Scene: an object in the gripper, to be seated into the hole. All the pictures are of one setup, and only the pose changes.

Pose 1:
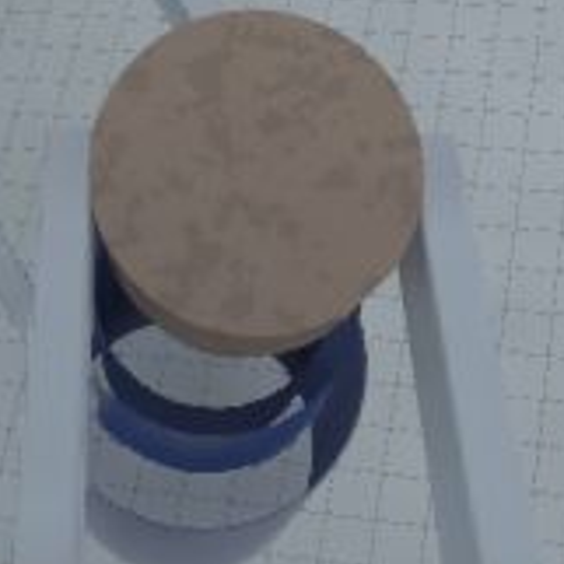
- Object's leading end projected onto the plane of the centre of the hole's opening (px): [224, 304]

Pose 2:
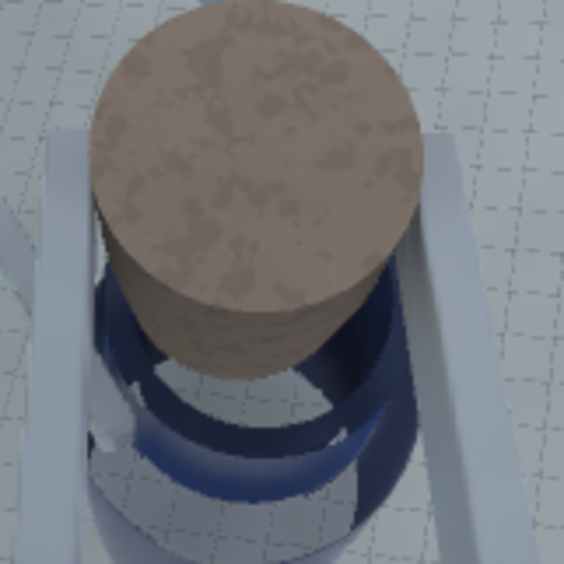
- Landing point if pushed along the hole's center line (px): [233, 294]

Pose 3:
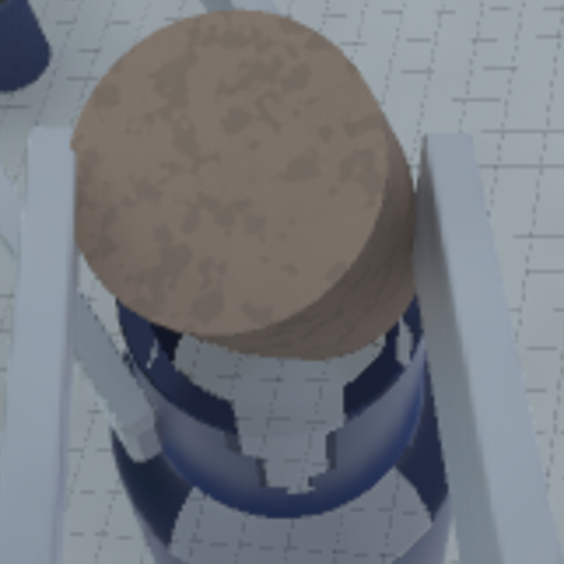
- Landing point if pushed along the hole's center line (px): [318, 296]

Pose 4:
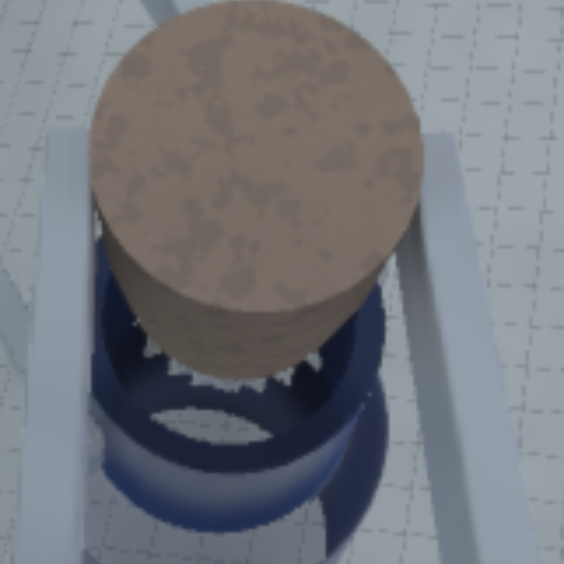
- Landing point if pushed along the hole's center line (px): [229, 316]
